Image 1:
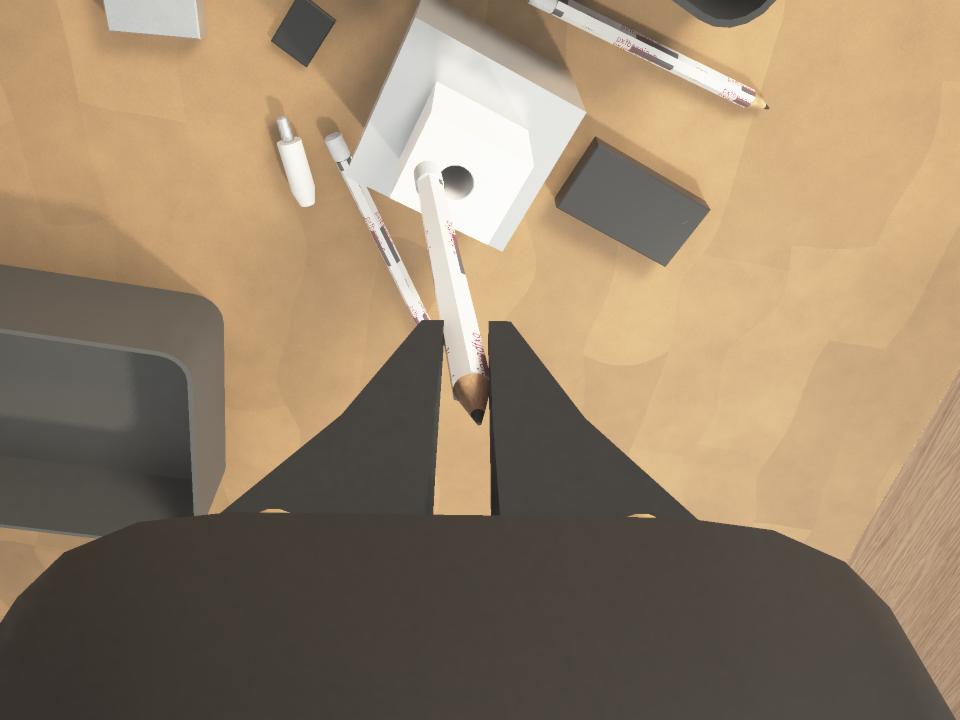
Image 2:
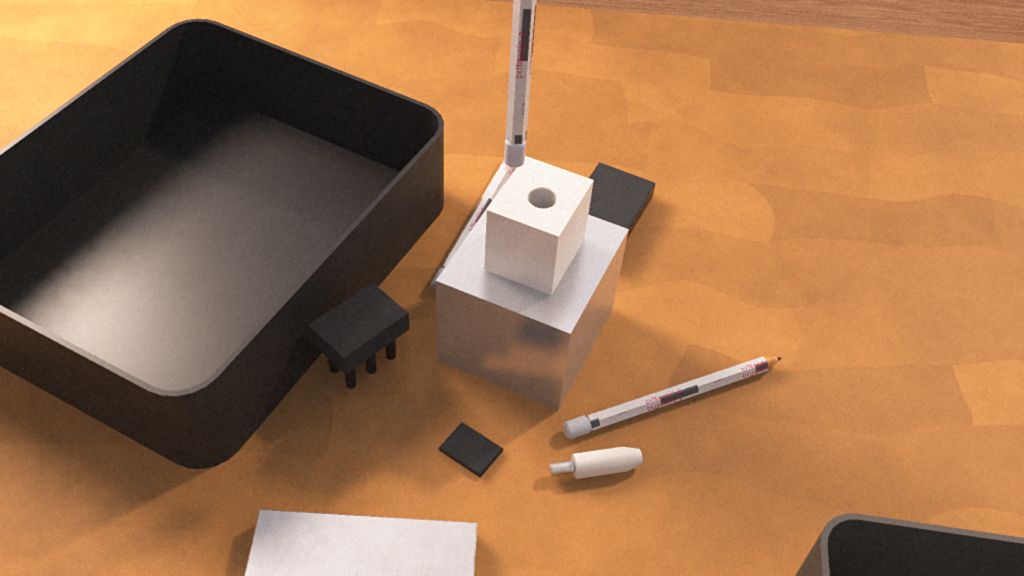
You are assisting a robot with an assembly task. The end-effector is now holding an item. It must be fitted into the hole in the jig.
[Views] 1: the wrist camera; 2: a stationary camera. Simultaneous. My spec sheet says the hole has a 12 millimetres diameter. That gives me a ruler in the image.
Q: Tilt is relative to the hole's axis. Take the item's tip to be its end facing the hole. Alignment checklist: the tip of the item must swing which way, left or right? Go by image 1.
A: right

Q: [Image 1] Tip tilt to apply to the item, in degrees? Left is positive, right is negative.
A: -8°

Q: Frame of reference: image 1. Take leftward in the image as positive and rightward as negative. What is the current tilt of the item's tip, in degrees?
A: 8°

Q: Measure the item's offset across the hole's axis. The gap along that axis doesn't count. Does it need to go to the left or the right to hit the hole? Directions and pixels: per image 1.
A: right

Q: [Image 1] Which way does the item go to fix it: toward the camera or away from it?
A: Away from the camera, 12.3 mm.

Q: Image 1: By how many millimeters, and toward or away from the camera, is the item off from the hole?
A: 12.3 mm toward the camera.

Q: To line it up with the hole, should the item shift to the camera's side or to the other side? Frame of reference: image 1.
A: the other side
